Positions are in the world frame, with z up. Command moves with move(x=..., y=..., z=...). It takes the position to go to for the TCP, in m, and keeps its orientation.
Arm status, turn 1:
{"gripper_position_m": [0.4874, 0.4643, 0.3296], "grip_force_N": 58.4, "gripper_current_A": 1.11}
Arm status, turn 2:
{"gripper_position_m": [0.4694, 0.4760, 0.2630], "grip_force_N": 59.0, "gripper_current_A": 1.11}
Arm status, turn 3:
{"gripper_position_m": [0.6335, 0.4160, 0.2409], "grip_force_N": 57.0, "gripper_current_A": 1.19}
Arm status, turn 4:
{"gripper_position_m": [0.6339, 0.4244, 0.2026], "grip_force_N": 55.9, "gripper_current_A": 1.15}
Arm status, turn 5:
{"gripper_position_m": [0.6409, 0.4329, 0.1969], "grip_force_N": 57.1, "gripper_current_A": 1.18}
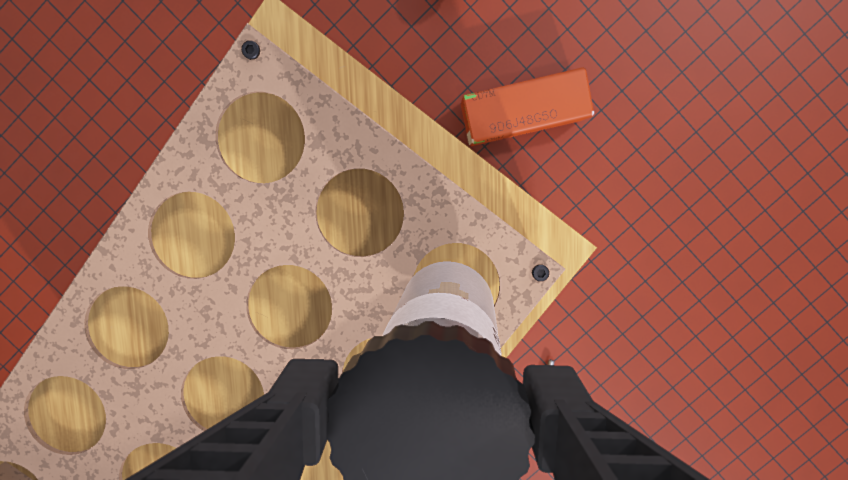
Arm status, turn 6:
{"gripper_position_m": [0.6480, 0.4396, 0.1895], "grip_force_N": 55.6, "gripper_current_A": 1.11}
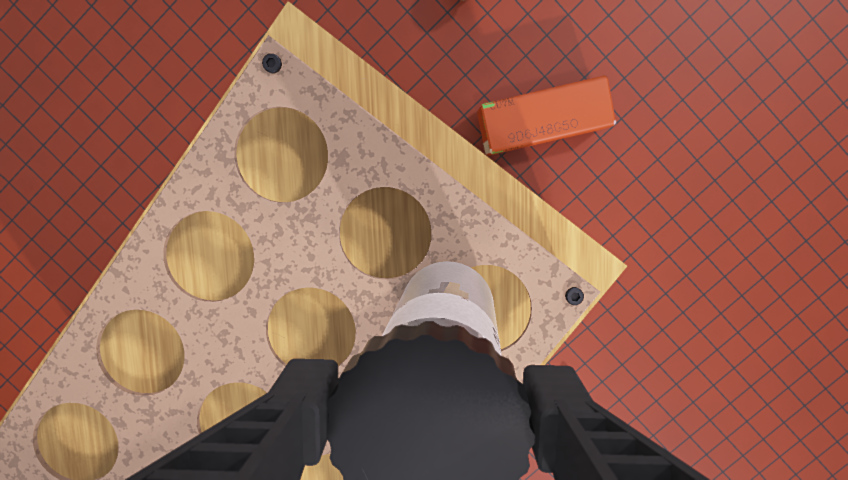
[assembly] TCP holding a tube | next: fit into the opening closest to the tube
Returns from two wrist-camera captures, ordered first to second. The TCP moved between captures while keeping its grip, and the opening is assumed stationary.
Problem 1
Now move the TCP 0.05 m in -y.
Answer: move(x=0.6480, y=0.3896, z=0.1895)
